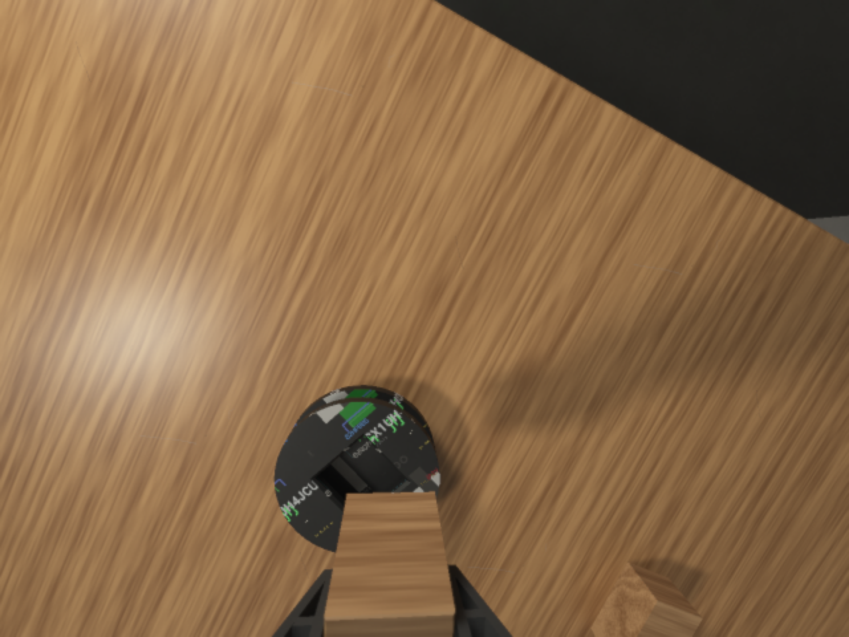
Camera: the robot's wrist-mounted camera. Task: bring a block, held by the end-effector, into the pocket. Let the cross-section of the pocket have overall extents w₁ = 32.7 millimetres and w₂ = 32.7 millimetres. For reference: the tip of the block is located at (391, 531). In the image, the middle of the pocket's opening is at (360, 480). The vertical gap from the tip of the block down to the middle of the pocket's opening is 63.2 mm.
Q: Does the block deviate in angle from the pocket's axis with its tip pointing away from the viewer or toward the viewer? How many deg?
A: 1 deg toward
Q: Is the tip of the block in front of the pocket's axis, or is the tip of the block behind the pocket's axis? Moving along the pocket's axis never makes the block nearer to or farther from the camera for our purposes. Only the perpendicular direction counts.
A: In front
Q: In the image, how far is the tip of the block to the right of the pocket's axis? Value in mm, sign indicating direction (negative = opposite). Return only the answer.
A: 14.2
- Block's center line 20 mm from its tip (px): (390, 574)
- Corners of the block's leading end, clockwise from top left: (348, 494), (433, 492), (431, 567), (349, 570)
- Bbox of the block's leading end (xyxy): [348, 492, 433, 570]
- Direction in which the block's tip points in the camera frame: [-0.07, -0.16, 0.98]
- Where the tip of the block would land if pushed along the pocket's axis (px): (392, 449)
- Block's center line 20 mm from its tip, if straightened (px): (390, 573)
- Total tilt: 1 deg
